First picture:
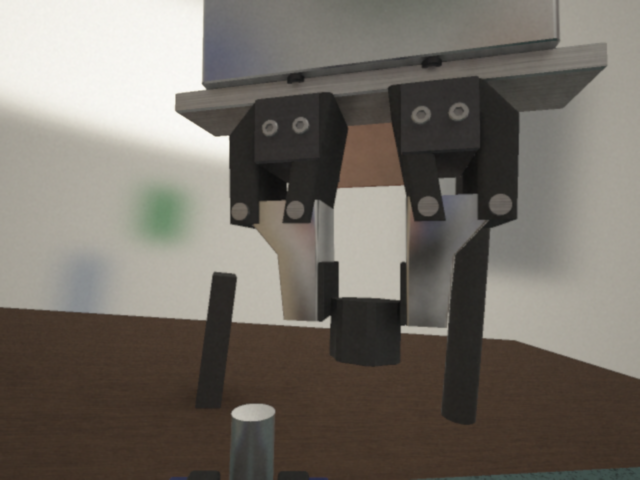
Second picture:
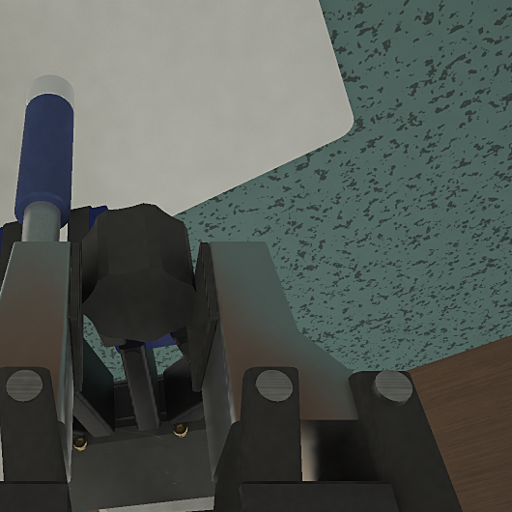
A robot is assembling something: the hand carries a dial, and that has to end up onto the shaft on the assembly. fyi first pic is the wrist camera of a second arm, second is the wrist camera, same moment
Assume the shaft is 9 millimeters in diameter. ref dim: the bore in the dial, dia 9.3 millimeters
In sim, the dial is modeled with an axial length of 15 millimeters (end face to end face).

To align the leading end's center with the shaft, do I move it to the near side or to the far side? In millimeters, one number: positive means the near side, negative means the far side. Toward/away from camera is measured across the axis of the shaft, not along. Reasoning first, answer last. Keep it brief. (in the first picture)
The first picture: leading end at (365, 357), shaft at (253, 412)
The second picture: leading end at (135, 242), shaft at (35, 302)
Let g be the gap along the axis, d the offset away from the first picture's camera, and s the offset to the right in the first picture
s ≈ 25.9 mm
In the first picture it looks 11.8 mm out along the axis: 0.93 g + 0.36 d - 0.06 s = 11.8
In the second picture it looks -12.1 mm out along the axis: 0.78 g - 0.58 d - 0.22 s = -12.1
Solving: g = 6.6 mm, d = 20.0 mm
=> 20.0

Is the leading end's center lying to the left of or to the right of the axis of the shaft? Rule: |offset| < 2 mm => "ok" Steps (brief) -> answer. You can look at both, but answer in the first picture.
Leading end at (365, 357), shaft at (253, 412)
Gap along the axis ≈ 6.7 mm
Pushed straight on, it lands at (365, 383)
Its miss has a component of 109.3 px right
Scale that way ≈ 4.21 px/mm
Offset = 109.3 / 4.21 = 26.0 mm
=> Right
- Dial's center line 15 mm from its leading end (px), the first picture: (366, 300)
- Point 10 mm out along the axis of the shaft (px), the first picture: (255, 363)
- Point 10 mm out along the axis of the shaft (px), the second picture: (33, 339)
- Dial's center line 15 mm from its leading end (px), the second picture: (140, 305)
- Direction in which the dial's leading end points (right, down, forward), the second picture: [-0.02, -0.75, 0.66]
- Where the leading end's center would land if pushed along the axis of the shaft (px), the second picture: (133, 216)
